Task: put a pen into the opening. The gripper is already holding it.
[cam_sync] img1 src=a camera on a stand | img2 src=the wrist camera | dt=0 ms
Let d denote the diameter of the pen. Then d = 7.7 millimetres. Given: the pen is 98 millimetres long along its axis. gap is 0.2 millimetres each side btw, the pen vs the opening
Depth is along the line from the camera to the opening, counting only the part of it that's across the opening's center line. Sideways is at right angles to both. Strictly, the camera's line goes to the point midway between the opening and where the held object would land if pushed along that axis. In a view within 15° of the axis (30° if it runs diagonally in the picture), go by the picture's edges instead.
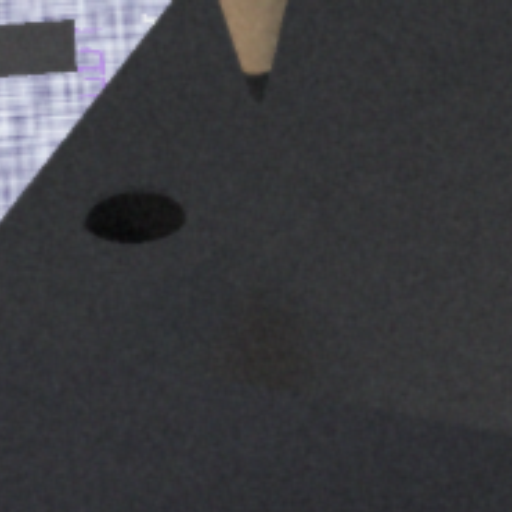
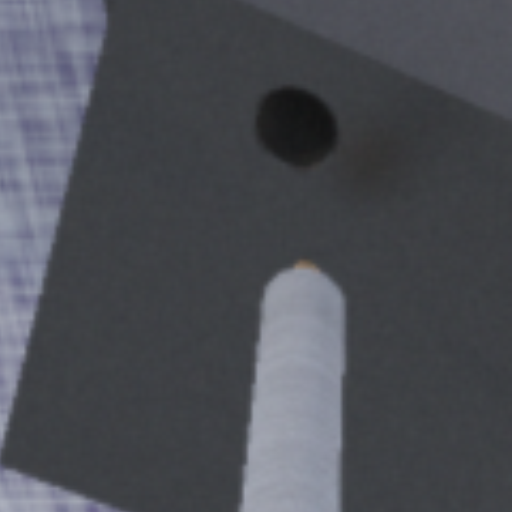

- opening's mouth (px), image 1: (135, 213)
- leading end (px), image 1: (258, 100)
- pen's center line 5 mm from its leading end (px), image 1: (255, 40)
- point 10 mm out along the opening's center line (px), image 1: (129, 107)
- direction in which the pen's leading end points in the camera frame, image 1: [0.09, 0.87, 0.49]
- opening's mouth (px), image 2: (295, 129)
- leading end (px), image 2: (306, 261)
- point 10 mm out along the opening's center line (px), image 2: (275, 165)
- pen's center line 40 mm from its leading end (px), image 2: (294, 446)
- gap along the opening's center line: 9 mm
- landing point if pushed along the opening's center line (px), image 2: (323, 226)
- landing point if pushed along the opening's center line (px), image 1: (261, 195)

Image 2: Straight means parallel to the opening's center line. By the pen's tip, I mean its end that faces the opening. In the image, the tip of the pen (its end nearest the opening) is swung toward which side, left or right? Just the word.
left

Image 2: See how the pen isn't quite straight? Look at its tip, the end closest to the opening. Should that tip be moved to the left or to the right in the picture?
Right

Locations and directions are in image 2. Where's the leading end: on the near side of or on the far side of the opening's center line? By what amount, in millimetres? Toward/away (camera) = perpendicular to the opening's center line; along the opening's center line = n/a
far side, 8 mm

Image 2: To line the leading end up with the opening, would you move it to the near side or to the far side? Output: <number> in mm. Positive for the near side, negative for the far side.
8

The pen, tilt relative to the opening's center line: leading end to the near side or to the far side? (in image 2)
far side

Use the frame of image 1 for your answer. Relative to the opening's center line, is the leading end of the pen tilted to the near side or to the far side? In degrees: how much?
near side, 10°

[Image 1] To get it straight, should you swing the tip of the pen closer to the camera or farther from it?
farther
